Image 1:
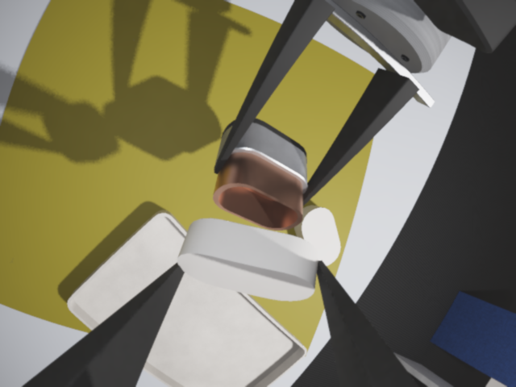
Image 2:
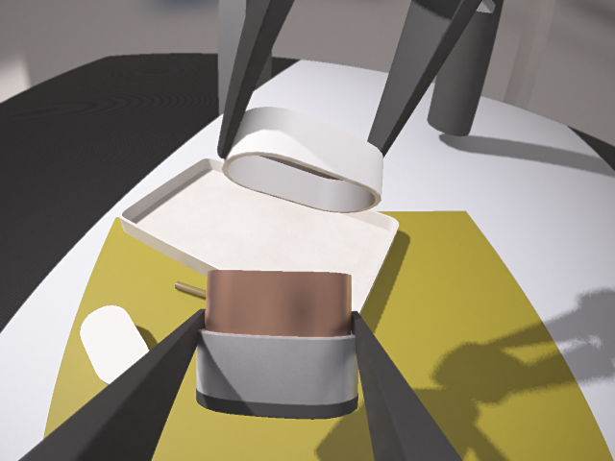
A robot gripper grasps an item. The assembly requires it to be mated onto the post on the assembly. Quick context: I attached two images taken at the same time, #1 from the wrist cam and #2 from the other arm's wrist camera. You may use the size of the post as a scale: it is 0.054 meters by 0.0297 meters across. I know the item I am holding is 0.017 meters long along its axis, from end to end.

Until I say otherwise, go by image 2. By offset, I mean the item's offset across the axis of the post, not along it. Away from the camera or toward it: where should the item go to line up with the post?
Away from it
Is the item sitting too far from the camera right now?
No
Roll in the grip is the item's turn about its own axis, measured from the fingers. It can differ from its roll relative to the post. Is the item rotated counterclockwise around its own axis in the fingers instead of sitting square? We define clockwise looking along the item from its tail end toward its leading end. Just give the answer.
no
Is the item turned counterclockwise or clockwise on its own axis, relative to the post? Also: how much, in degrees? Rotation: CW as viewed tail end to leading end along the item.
counterclockwise, 30.6°
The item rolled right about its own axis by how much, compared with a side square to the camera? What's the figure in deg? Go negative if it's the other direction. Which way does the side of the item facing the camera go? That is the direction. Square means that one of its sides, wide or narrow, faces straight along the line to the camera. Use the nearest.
+24.9
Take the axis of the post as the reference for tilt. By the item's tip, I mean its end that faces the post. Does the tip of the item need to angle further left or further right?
Further right
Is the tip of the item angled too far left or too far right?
Too far left
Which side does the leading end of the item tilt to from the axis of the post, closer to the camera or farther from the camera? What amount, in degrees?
closer, 1.3°
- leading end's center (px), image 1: (252,246)
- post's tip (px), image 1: (259,209)
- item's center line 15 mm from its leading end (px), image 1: (245,276)
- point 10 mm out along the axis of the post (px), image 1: (257,225)
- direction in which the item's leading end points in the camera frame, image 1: [0.20, -0.77, 0.61]
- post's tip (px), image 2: (278,275)
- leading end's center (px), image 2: (303,187)
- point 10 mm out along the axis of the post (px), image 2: (279,249)
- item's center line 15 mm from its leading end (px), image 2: (308,151)
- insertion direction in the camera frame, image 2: [-0.02, 0.97, -0.23]
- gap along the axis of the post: 30 mm
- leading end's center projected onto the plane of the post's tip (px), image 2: (301,272)
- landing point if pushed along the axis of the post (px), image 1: (258,193)
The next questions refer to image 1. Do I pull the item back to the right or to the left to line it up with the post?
right
